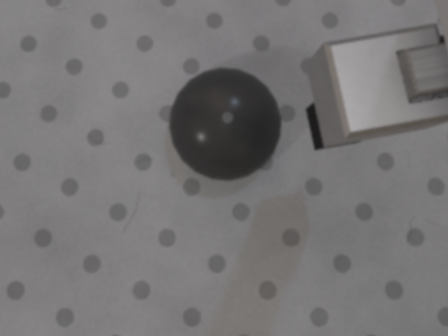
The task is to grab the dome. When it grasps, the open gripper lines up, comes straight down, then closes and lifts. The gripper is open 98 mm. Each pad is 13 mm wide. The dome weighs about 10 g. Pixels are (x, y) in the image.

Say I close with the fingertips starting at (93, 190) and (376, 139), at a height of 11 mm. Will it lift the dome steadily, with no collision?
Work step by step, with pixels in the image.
Way in: clear.
The fingers overlap it by 7 mm from their tips.
They meet a corner or a slope.
That's too steep for friction to hold.
Answer: No
